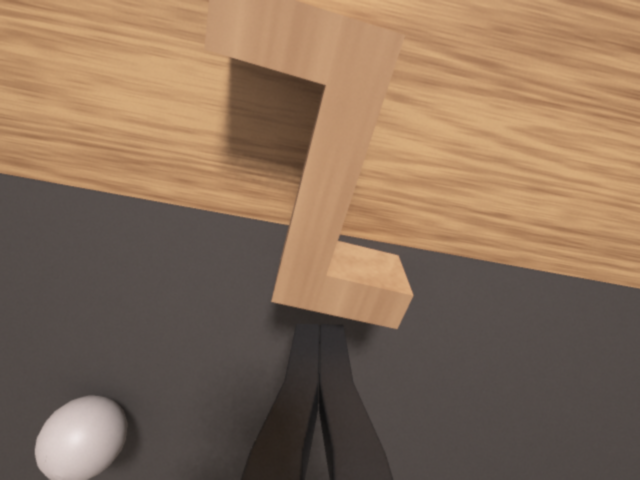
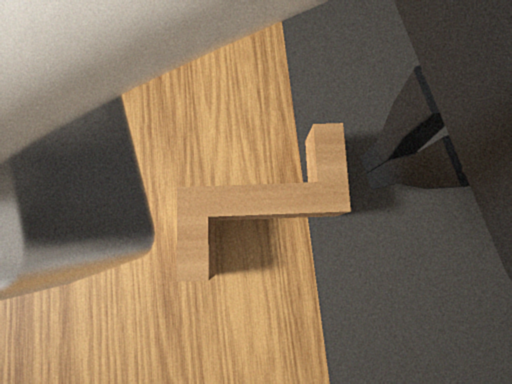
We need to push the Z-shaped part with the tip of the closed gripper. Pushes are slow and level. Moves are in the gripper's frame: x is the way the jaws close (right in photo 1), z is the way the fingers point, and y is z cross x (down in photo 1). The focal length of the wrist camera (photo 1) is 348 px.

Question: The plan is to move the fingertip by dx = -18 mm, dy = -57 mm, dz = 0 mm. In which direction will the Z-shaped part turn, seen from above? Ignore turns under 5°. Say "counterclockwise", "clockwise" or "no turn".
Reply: clockwise

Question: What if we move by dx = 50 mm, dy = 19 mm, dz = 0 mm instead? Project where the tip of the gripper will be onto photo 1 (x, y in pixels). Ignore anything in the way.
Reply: [430, 373]
